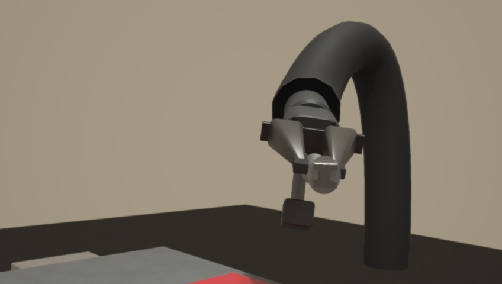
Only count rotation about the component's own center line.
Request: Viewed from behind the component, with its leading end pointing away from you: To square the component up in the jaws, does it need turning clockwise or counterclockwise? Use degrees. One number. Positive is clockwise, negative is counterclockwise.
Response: -5.4
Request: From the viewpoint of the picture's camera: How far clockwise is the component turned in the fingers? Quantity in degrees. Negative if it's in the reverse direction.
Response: -5.4
